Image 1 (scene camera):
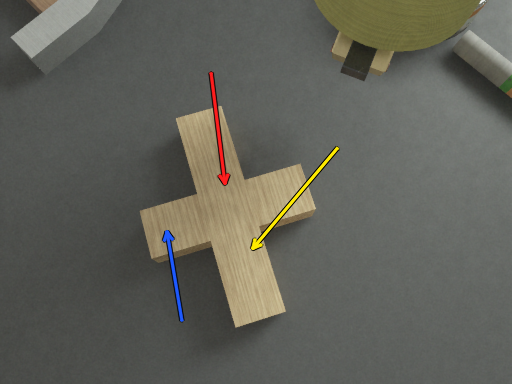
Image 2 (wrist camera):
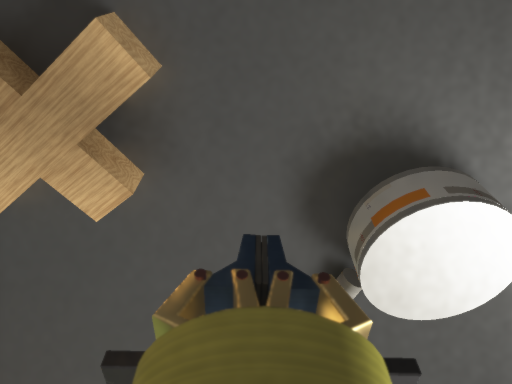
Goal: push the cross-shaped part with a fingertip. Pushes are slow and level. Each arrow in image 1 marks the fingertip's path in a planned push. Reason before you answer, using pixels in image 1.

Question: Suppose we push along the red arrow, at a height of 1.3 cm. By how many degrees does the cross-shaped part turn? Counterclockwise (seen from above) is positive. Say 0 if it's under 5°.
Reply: Center of mass: (228, 213)
Path: (211, 73) to (224, 183)
The line of the push goes through the center of mass.
That leaves almost no lever to turn it.
Answer: 0
